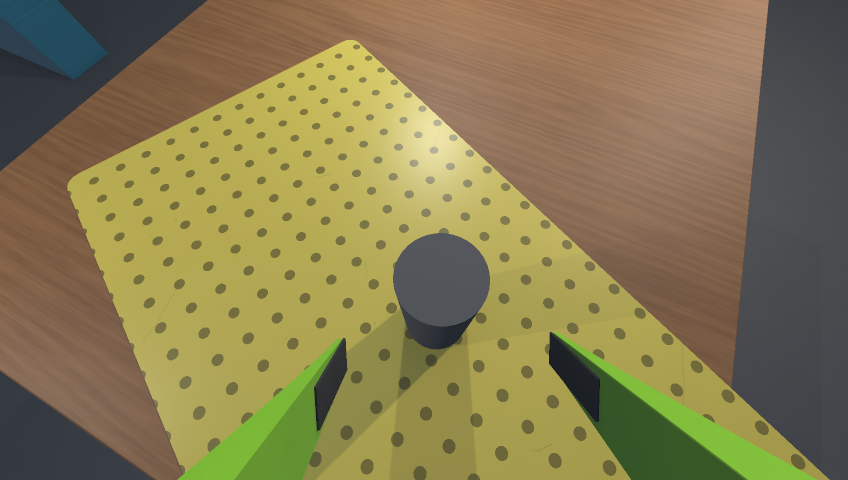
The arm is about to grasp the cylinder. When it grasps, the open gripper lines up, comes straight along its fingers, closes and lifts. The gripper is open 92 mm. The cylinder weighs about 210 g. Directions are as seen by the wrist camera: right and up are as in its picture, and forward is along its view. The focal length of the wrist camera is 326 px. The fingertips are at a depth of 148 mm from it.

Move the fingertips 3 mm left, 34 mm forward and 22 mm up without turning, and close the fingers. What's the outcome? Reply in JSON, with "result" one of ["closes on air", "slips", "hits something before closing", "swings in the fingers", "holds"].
{"result": "holds"}
